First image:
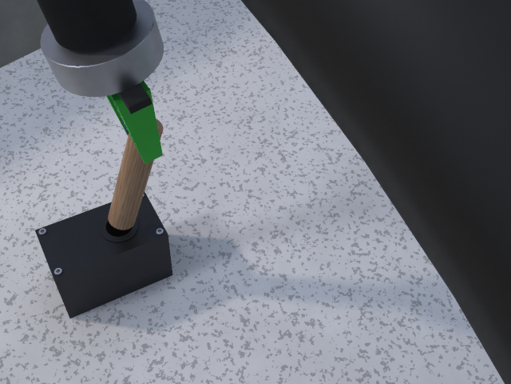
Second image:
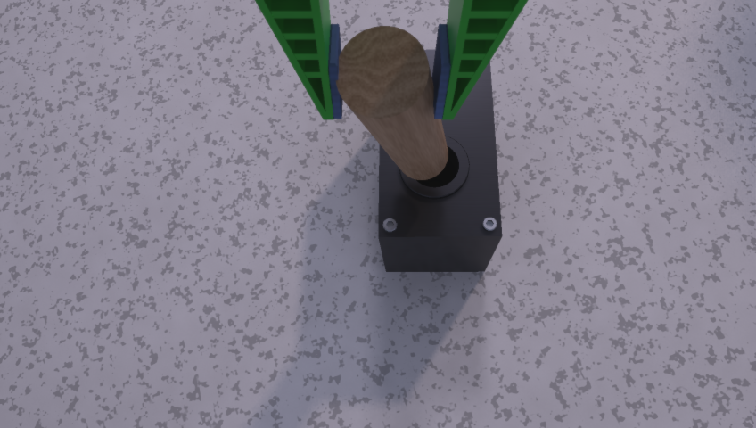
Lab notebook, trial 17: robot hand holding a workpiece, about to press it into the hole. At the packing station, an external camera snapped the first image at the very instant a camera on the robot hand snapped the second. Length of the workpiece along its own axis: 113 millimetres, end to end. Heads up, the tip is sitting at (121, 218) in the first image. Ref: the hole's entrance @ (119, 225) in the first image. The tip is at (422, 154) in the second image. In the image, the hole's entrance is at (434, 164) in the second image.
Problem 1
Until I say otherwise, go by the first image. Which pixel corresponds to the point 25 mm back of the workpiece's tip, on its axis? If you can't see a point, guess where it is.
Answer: (126, 200)
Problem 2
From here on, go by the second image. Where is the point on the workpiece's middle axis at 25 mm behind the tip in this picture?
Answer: (416, 143)
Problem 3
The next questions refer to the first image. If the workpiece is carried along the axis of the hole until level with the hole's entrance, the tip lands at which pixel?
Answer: (124, 229)
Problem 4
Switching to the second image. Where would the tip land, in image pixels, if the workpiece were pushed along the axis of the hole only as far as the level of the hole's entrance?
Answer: (421, 169)
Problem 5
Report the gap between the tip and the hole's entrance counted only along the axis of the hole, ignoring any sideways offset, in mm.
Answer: 15.9 mm
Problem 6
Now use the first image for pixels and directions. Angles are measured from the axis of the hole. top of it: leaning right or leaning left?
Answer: right
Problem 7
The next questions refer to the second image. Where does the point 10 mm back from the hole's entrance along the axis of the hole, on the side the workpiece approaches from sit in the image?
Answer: (434, 155)
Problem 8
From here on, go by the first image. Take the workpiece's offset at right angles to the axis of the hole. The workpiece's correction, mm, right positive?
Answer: -3.3 mm
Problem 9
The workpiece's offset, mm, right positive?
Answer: 3.3 mm
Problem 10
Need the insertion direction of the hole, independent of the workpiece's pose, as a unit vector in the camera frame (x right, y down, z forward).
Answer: [-0.04, 0.63, 0.78]
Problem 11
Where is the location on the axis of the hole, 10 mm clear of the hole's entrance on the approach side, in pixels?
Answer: (117, 218)
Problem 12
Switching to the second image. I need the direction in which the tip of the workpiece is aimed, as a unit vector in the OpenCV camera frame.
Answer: [0.17, 0.08, 0.98]
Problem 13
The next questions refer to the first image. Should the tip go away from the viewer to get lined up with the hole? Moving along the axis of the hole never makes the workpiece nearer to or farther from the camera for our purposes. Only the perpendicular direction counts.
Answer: yes
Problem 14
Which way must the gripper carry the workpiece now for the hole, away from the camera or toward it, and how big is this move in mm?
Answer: Away from the camera, 5.4 mm.
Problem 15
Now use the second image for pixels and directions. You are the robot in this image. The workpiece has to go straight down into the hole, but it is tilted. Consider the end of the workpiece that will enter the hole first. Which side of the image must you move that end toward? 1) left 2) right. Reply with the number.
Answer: 1
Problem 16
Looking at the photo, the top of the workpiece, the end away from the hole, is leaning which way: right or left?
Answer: left
